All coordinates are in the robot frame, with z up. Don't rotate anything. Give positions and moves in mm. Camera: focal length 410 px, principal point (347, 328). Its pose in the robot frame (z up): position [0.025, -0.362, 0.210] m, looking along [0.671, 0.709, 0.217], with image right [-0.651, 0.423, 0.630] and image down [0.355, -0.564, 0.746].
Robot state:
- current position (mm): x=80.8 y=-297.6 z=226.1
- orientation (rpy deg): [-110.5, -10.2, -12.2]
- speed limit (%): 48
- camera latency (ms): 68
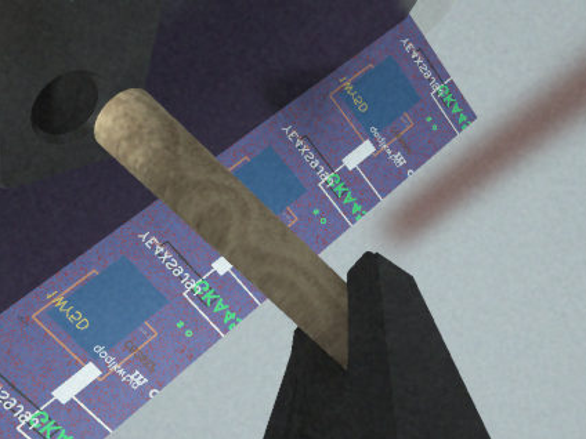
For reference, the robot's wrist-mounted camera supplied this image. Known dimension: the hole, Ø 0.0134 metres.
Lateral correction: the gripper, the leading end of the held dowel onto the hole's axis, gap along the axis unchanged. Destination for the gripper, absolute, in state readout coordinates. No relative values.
x=86.8 y=-298.9 z=227.1
